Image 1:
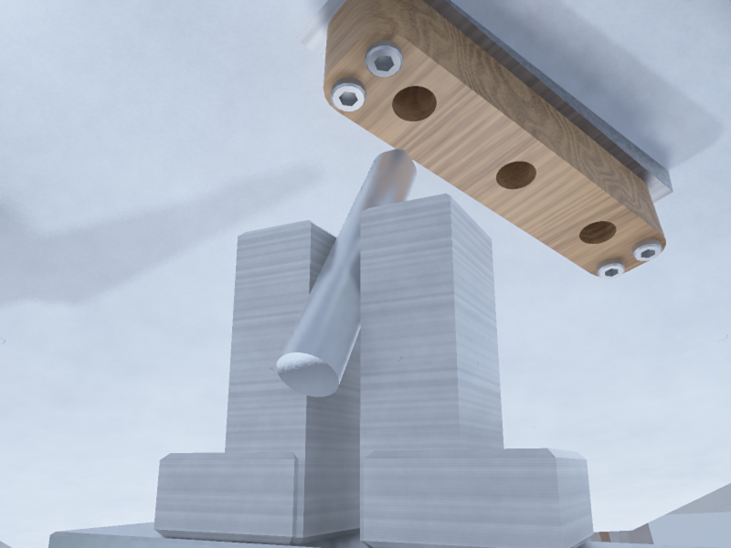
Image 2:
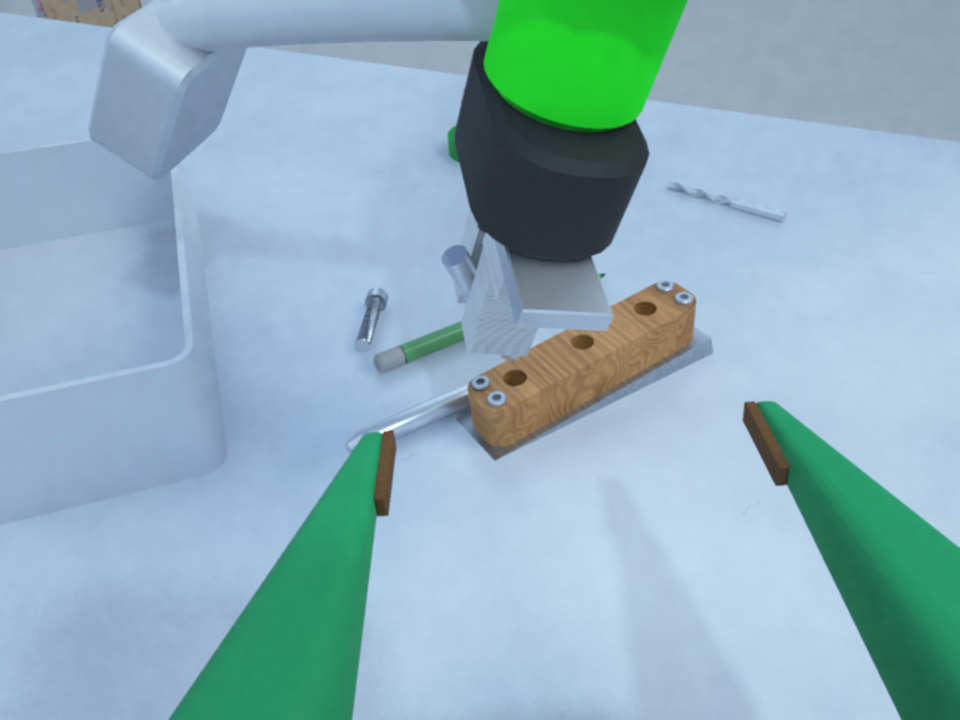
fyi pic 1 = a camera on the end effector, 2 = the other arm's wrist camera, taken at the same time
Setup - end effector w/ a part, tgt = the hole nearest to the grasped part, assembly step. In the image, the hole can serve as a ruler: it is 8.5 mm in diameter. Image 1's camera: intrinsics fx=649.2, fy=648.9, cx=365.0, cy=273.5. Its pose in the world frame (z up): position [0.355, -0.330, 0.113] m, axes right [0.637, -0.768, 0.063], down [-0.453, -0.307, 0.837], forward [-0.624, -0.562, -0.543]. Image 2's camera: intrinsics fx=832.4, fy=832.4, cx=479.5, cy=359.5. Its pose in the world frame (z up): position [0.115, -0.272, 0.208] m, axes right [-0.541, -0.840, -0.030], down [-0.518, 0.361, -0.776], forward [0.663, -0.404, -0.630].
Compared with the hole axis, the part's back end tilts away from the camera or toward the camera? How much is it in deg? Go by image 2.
Toward, 10°
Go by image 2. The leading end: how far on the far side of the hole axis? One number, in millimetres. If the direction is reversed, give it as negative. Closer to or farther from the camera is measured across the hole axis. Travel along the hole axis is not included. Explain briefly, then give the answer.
Image 2: leading end at (515, 357), hole at (514, 377)
Image 1: leading end at (400, 157), hole at (414, 104)
Let g be the gap along the axis, d the offset away from image 2's camera, and s the offset to the right in image 2
s ≈ 0.8 mm
In image 2 it looks 6.8 mm out along the axis: 0.73 g + 0.68 d = 6.8
In image 1 it looks -3.1 mm across the axis (right is positive): 0.97 d + 0.23 s = -3.1
Solving: g = 12.5 mm, d = -3.4 mm
Answer: -3.4
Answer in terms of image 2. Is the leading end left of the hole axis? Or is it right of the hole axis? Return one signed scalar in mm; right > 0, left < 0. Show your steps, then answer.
Leading end at (515, 357), hole at (514, 377)
Gap along the axis ≈ 12.5 mm
Pushed straight in, it lands at (517, 384)
Its miss has a component of 2.2 px right
Scale that way ≈ 2.87 px/mm
Offset = 2.2 / 2.87 = 0.8 mm
Answer: 0.8
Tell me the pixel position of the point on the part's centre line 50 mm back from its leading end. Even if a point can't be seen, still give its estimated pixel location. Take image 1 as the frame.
(314, 359)
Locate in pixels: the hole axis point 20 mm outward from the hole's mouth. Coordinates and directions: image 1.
(418, 179)
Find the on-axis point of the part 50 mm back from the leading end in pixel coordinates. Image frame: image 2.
(457, 261)
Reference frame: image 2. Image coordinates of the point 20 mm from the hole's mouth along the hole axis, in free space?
(510, 334)
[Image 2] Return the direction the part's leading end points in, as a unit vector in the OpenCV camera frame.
[0.37, 0.56, 0.74]
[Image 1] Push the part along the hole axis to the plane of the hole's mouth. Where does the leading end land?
(398, 111)
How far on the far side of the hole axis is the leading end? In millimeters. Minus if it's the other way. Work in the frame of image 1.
1.6
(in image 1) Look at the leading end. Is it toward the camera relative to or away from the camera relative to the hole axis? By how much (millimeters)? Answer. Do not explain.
Away, 1.6 mm
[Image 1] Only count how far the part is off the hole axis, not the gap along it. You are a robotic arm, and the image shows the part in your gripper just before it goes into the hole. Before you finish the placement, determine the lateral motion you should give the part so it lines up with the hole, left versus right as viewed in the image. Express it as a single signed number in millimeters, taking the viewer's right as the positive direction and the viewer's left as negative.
+3.1 mm
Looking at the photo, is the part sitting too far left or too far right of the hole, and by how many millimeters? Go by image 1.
Too far left, 3.1 mm
